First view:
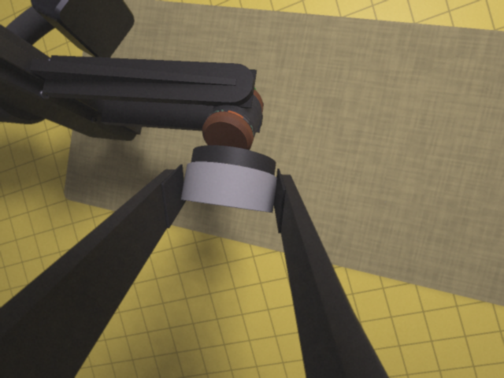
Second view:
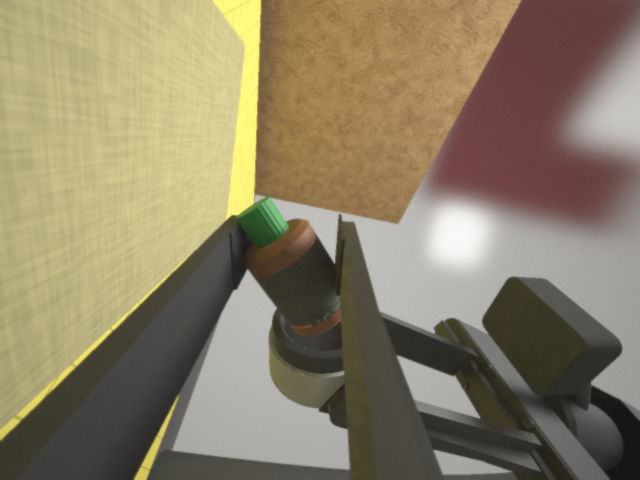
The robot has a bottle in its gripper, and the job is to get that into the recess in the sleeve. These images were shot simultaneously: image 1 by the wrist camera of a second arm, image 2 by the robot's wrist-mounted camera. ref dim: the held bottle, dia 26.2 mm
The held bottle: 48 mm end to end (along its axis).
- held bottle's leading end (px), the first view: [225, 140]
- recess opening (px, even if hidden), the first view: [235, 158]
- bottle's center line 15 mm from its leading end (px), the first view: [233, 123]
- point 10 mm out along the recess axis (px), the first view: [237, 139]
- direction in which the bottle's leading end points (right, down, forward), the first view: [-0.21, 0.76, -0.61]
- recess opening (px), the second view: [322, 319]
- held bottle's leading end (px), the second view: [324, 312]
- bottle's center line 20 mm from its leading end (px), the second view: [297, 272]
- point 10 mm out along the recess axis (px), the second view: [323, 299]
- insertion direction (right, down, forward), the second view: [-0.05, 0.91, 0.40]
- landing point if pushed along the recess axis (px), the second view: [323, 329]
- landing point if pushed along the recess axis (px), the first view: [223, 157]
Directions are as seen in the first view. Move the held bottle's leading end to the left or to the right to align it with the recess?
right
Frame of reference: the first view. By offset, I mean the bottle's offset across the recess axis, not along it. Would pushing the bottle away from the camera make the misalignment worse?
Yes
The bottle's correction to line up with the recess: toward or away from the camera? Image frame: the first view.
Toward
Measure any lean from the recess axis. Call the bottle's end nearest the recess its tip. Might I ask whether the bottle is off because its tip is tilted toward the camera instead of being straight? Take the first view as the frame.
Yes
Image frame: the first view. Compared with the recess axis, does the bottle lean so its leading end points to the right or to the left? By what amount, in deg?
left, 9.4 degrees
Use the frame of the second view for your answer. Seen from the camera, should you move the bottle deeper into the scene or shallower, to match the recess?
Deeper
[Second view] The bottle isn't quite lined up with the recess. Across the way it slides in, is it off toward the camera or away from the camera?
toward
